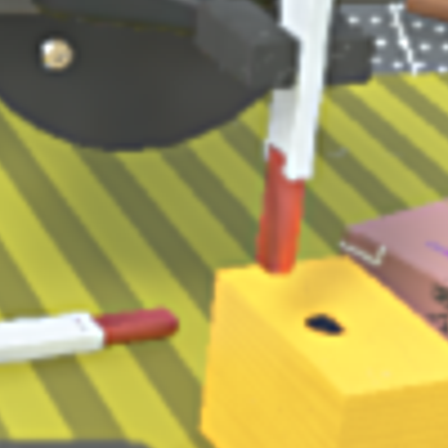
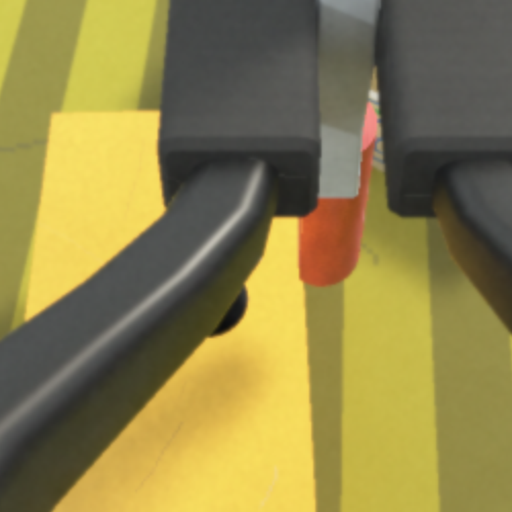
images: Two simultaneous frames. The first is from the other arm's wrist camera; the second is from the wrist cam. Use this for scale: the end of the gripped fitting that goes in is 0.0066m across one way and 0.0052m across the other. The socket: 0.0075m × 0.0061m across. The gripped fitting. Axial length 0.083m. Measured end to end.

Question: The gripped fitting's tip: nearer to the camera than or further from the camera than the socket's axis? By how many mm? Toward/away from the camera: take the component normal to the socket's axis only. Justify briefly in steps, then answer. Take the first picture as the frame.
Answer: The first picture: tip at (275, 269), socket at (327, 324)
The second picture: tip at (319, 259), socket at (208, 299)
Let g be the gap along the axis, d the offset away from the first picture's camera, and s the offset to the right in the first picture
s ≈ -9.4 mm
In the first picture it looks 7.5 mm out along the axis: 0.9 g + 0.44 d + 0.01 s = 7.5
In the second picture it looks 2.4 mm out along the axis: 0.46 g - 0.71 d + 0.53 s = 2.4
Solving: g = 10.3 mm, d = -3.7 mm
So: 3.7 mm nearer
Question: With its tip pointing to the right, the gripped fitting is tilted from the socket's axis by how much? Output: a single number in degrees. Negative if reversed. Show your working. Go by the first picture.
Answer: Tip at (275, 269)
30 mm back along its center line: (297, 85)
If it were straight, that would be at (299, 86)
The difference has a component of 2.4 px to the left
At about 6.7 px/mm, that's 2.4 / 6.7 = 0.4 mm
Its rear end leans asin(0.4 / 30) = 1° that way, so its tip points to the right
So: 1
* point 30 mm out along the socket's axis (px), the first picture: (352, 151)
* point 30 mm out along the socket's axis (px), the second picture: (193, 104)
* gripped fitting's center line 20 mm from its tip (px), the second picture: (331, 122)
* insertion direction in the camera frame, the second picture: [0.00, 0.70, 0.72]
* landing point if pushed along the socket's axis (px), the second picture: (315, 315)
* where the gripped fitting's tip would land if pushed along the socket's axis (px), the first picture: (268, 326)
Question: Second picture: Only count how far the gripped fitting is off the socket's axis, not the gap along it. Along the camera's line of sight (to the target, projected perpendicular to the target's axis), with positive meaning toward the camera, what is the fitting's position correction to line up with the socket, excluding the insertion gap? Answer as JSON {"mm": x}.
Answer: {"mm": -1.7}
